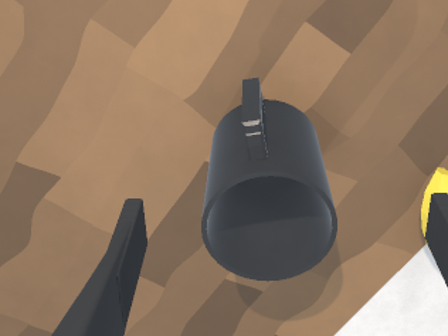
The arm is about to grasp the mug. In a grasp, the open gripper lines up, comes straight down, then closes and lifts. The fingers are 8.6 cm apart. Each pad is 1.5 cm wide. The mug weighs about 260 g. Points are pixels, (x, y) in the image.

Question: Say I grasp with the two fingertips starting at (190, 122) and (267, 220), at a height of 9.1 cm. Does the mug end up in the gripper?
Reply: Yes
